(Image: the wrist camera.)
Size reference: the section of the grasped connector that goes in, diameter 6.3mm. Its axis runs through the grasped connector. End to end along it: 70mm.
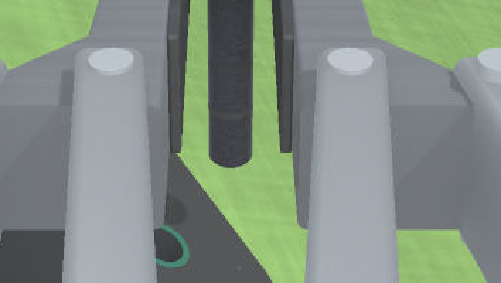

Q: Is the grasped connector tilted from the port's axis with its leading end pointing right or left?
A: right
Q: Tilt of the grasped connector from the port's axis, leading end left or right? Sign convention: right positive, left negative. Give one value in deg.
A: 26
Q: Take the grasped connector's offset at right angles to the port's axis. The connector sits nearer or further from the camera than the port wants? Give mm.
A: Further, 6.2 mm.
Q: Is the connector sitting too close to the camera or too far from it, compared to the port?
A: Too far
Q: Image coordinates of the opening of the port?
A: [161, 244]
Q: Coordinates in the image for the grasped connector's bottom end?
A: [230, 159]
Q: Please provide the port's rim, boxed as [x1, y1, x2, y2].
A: [140, 227, 182, 262]
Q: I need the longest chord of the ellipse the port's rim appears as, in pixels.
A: 47 px
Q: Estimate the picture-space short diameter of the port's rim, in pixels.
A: 29 px
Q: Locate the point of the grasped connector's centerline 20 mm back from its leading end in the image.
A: [230, 40]
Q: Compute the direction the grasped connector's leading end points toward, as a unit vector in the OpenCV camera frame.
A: [0.00, 0.89, 0.46]
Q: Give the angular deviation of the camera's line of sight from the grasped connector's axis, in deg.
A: 54°
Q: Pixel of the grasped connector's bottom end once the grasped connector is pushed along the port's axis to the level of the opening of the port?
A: [187, 229]
